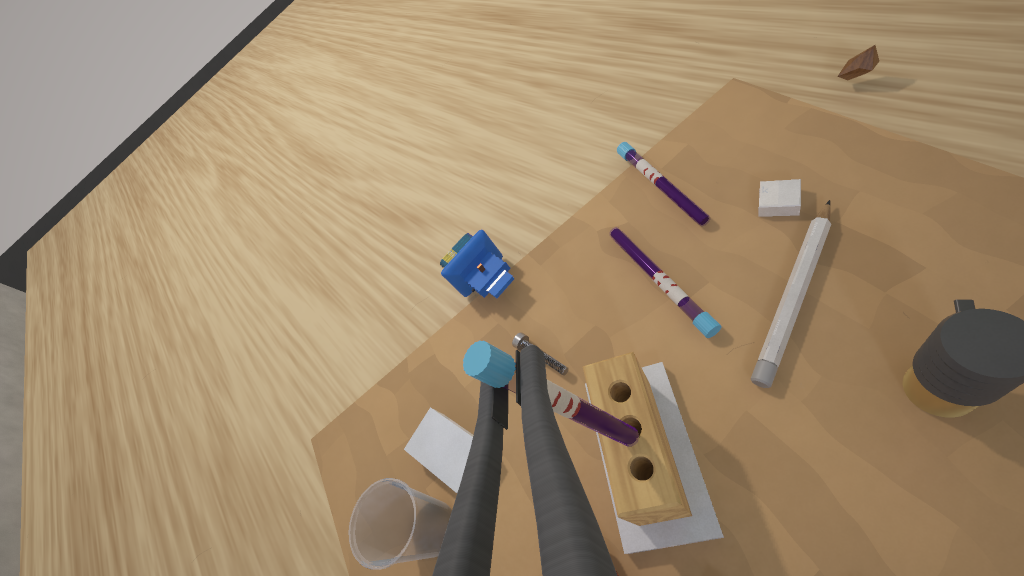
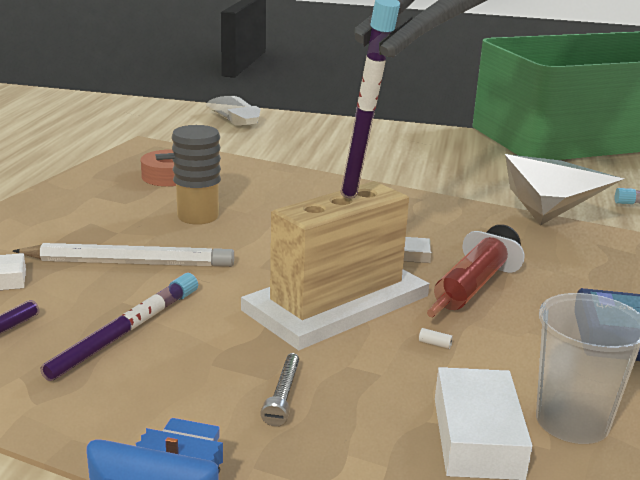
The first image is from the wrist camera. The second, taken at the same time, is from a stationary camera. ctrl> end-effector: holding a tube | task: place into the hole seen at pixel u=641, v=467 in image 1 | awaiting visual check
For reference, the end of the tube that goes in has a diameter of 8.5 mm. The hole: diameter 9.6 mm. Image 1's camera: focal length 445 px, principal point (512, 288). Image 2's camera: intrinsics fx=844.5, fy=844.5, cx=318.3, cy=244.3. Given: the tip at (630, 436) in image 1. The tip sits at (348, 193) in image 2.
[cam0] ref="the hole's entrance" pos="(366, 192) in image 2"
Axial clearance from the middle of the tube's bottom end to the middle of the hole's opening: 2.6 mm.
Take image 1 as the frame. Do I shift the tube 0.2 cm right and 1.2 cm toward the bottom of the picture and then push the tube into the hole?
No. Tilt the tube's back end 13.9 degrees right, pivoting on its tip. Then make that move, and push it straight in.
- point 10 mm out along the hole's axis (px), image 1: (636, 463)
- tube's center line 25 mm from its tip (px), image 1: (602, 422)
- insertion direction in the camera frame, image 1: [0.40, 0.49, 0.77]
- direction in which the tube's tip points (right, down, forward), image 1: [0.61, 0.44, 0.66]
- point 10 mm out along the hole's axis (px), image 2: (367, 174)
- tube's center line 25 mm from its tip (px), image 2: (357, 150)
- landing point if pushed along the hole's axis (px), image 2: (348, 198)
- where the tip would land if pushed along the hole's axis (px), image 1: (631, 438)
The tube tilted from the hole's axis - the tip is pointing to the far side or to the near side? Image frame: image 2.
far side
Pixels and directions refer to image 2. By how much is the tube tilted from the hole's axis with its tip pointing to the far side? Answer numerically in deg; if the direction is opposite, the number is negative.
12.2
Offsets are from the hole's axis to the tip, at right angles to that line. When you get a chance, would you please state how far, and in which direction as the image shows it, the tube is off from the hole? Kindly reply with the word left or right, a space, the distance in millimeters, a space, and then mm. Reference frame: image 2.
left 9 mm
